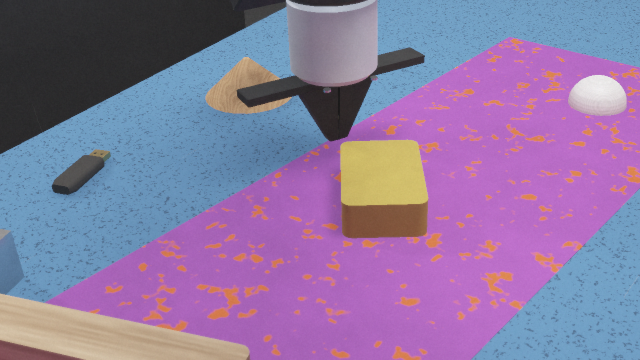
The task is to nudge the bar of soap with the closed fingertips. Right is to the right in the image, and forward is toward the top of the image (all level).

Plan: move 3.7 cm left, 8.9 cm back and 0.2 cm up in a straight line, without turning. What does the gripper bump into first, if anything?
Nothing
